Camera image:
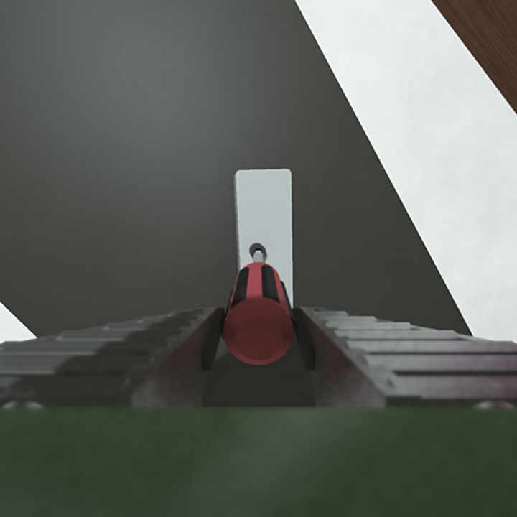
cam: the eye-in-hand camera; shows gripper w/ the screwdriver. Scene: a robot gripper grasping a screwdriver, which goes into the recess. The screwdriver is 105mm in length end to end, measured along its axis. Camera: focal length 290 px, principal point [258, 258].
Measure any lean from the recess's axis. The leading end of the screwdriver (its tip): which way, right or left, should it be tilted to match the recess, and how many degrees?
Left, 8°
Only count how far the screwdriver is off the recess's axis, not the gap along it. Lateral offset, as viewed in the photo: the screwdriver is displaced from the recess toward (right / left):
Left
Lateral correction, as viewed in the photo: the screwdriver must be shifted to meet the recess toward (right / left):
Right
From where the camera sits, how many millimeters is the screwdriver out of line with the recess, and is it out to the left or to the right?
0.9 mm, to the left
